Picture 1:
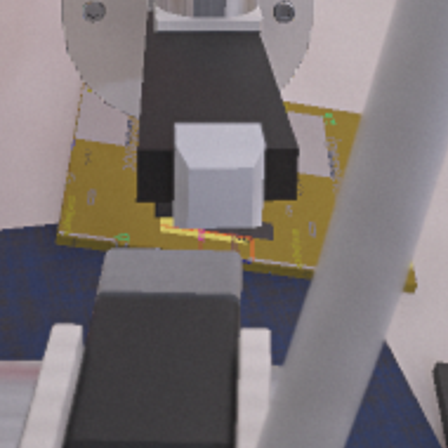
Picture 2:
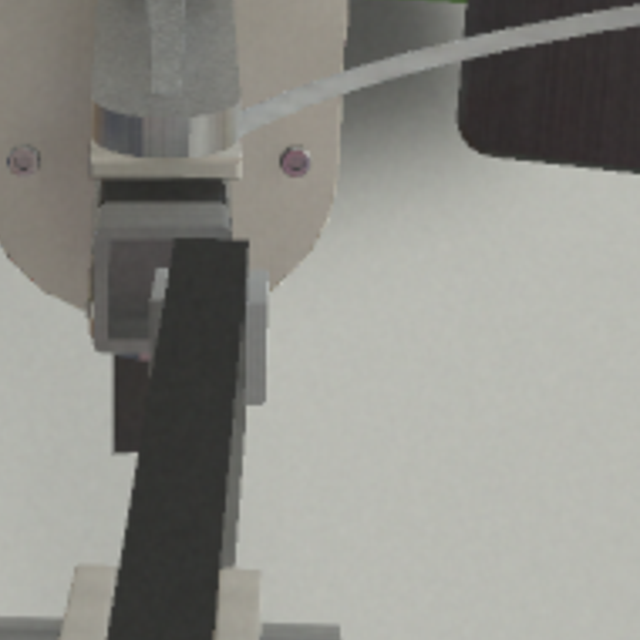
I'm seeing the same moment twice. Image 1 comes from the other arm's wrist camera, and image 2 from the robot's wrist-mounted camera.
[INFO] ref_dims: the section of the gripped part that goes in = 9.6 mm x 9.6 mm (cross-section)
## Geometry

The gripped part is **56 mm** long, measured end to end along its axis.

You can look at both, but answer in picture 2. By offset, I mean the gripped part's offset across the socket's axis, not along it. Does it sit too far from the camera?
No.
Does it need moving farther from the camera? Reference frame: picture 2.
Yes.
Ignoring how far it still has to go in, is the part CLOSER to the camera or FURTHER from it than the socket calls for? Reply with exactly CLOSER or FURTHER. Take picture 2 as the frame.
CLOSER
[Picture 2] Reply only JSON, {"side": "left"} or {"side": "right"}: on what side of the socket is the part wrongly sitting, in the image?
{"side": "right"}
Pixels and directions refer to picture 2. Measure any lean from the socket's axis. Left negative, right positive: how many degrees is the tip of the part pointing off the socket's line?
6°
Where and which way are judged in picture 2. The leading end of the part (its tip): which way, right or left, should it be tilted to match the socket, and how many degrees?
Left, 6°
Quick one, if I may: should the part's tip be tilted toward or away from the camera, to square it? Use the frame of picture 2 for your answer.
Away
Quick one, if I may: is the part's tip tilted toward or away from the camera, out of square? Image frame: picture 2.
Toward
